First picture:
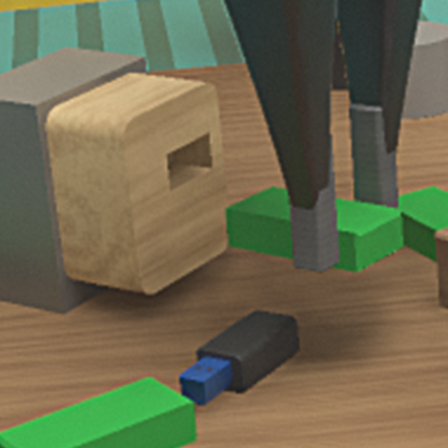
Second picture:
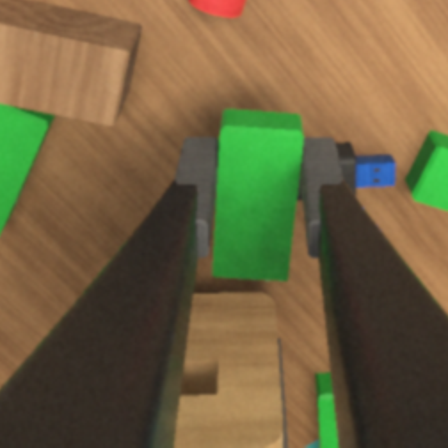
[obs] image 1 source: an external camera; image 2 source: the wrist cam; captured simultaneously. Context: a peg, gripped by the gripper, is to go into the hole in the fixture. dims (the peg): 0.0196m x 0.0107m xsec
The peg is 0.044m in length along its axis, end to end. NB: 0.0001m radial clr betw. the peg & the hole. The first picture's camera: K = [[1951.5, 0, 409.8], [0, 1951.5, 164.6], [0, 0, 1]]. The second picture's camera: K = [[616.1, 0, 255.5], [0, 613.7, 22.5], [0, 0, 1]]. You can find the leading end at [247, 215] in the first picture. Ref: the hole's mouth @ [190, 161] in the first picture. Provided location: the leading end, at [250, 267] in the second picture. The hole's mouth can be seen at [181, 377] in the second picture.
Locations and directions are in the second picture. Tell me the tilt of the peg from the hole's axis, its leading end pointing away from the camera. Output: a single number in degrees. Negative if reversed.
1.1
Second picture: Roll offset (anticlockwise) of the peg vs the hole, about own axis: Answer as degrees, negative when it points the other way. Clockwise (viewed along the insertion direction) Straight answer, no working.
-1.7
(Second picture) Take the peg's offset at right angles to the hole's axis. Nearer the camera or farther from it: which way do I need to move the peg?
Nearer the camera.
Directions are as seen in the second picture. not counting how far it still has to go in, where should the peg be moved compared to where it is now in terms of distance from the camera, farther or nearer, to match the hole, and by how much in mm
nearer, 3.0 mm
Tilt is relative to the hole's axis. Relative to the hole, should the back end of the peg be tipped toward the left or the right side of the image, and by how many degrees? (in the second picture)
Toward the left side, 4.1 degrees
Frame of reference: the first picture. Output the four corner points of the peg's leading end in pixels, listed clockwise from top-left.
[224, 209], [267, 190], [269, 220], [227, 240]
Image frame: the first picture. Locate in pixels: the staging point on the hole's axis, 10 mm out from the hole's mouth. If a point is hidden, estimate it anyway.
[218, 166]
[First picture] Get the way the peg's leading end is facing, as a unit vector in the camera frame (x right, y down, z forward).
[-0.81, -0.13, 0.57]
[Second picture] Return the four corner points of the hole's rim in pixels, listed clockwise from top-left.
[148, 361], [218, 360], [217, 394], [142, 396]
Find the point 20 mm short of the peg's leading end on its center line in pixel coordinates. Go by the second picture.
[255, 204]
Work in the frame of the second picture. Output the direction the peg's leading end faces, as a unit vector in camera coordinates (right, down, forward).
[-0.07, 0.94, 0.33]
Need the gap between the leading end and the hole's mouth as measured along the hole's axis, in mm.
33.1 mm
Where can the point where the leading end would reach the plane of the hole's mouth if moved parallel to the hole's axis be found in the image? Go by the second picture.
[251, 363]
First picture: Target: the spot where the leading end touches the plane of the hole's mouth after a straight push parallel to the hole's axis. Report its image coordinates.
[149, 198]
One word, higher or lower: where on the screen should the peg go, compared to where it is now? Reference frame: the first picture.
higher
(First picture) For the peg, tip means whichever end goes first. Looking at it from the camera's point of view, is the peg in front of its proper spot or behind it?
front
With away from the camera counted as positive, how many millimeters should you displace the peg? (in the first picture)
15.5 mm
